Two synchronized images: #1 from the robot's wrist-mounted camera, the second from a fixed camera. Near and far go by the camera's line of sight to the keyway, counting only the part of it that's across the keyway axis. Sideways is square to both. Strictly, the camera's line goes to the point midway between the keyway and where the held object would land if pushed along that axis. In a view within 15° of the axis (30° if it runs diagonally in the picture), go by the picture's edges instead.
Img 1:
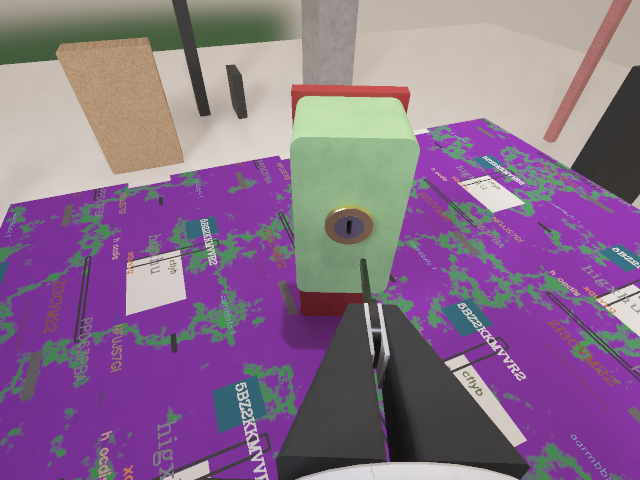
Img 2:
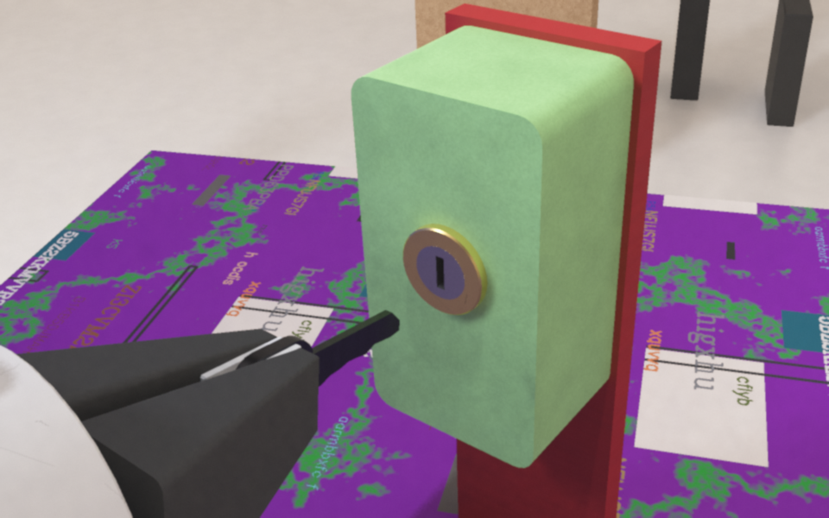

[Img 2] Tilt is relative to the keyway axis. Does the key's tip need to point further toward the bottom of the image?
No

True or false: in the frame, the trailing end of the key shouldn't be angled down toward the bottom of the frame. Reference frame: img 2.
False

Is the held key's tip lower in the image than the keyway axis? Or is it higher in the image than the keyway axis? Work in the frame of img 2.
Lower

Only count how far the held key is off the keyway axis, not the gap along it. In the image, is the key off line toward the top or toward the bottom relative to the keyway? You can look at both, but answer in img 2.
Toward the bottom

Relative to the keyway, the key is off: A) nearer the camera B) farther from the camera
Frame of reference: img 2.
A

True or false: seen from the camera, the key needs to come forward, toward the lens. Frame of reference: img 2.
False

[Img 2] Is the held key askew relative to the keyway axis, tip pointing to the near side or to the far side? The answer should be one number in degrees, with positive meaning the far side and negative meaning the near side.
6.5

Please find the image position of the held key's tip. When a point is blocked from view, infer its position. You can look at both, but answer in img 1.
[362, 262]

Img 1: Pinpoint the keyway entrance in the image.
[349, 227]

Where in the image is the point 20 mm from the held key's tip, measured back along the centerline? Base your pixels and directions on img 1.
[366, 294]

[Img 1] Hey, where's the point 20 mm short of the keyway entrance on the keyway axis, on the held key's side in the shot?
[351, 257]

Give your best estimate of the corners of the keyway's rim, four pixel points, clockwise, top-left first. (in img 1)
[347, 220], [352, 220], [350, 234], [346, 234]

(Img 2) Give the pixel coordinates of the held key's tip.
[396, 323]

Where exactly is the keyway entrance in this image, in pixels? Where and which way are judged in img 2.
[440, 272]

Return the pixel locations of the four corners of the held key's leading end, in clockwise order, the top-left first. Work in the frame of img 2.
[393, 317], [399, 320], [399, 330], [392, 327]

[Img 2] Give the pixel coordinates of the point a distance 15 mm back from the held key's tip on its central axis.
[353, 347]

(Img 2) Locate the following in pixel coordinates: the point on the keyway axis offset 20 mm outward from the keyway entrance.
[390, 311]

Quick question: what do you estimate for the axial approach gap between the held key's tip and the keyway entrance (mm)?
23.3

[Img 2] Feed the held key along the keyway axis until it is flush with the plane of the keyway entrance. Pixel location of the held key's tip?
[455, 277]

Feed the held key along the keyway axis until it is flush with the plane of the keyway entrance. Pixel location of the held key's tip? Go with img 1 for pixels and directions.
[358, 227]

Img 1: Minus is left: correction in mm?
-4.5 mm

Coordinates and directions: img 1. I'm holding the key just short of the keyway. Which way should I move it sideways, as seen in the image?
Left.
